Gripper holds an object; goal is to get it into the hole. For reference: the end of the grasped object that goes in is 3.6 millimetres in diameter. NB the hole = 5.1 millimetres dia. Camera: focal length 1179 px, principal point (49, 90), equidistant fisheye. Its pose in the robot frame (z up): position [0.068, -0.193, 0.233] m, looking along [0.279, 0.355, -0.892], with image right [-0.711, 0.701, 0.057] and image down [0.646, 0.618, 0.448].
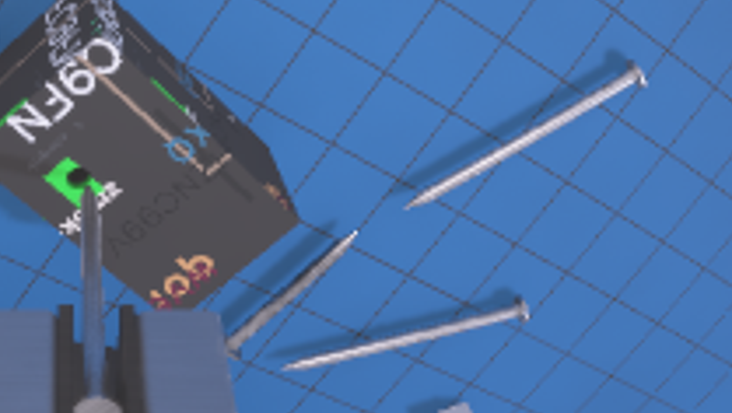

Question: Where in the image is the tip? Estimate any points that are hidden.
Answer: (88, 184)
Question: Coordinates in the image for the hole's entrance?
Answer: (78, 178)
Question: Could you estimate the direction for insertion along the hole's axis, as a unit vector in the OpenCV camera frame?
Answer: [-0.06, -0.45, 0.89]
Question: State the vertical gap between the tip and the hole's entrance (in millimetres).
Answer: 3 mm
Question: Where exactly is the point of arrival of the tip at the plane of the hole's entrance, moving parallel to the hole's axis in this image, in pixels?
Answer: (87, 178)
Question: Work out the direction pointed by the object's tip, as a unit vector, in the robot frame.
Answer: [-0.05, 0.04, -1.00]
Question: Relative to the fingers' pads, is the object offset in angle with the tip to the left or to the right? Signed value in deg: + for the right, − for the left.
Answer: 0.0
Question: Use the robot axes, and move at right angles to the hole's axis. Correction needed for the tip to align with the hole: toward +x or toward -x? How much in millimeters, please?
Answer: +x, 1 mm
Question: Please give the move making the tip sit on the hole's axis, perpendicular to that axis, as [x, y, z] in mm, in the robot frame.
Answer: [1.3, -1.2, 0.0]
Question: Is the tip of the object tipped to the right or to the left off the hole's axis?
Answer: Right
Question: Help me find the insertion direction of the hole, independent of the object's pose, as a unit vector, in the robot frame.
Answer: [0.00, 0.00, -1.00]
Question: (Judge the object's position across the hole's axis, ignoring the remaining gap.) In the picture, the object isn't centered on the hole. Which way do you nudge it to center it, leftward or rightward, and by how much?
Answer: Leftward, 2 mm
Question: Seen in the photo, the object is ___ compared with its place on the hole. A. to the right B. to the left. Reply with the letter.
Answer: A
